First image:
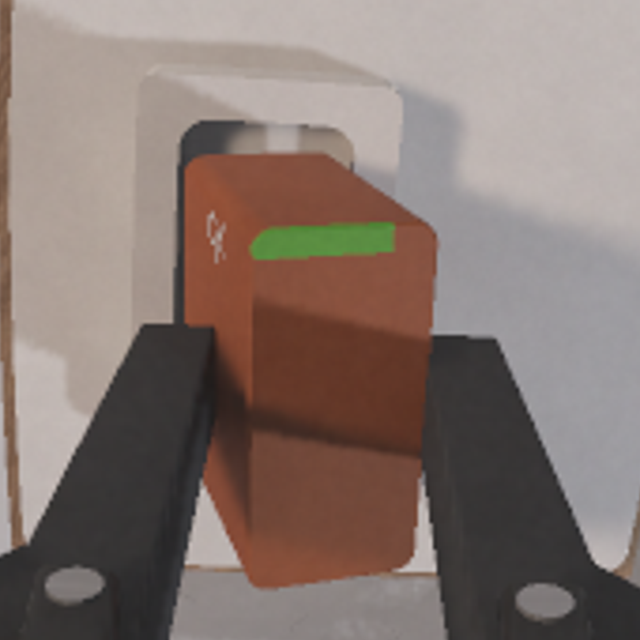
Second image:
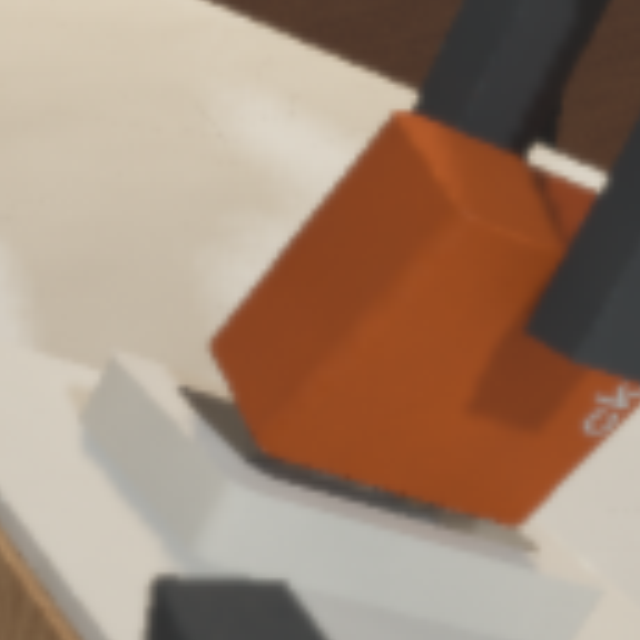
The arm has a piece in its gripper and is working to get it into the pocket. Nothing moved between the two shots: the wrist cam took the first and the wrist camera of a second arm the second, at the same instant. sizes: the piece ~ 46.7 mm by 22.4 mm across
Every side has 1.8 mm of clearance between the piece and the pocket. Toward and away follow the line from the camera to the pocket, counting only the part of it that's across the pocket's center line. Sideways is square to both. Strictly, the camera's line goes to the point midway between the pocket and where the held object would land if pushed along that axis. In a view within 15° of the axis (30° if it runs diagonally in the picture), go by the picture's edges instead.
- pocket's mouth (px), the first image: (259, 286)
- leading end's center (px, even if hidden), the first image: (257, 307)
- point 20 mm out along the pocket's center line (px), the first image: (257, 335)
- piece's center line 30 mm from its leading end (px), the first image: (317, 387)
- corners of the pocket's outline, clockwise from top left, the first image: (179, 117), (357, 128), (332, 438), (170, 430)
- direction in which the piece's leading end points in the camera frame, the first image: [-0.35, -0.33, 0.88]
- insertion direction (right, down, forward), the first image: [-0.10, -0.35, 0.93]
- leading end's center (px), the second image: (365, 436)
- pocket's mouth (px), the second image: (358, 469)
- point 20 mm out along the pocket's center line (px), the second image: (435, 338)
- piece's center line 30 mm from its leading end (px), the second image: (516, 267)
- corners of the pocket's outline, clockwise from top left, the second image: (164, 379), (448, 466), (552, 559), (254, 473)
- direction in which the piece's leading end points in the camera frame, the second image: [-0.48, 0.68, 0.55]
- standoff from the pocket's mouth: 4.6 mm
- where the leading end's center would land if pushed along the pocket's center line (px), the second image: (348, 466)
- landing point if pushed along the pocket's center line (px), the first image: (257, 297)
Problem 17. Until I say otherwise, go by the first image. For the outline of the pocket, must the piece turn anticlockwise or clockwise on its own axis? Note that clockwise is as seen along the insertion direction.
clockwise
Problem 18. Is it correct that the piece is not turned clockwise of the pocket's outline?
Yes
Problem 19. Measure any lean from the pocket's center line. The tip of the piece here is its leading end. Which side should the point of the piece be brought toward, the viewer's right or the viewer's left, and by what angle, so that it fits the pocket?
The viewer's right, 15°
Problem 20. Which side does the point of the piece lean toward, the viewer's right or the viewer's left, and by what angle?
The viewer's left, 15°
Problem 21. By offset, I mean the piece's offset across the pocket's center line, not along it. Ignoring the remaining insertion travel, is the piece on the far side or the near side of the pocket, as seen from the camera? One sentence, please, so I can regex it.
It is on the far side.
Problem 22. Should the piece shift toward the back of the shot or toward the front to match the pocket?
Toward the front
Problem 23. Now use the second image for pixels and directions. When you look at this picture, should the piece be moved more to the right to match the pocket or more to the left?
right
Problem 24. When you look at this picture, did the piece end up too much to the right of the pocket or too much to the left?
left
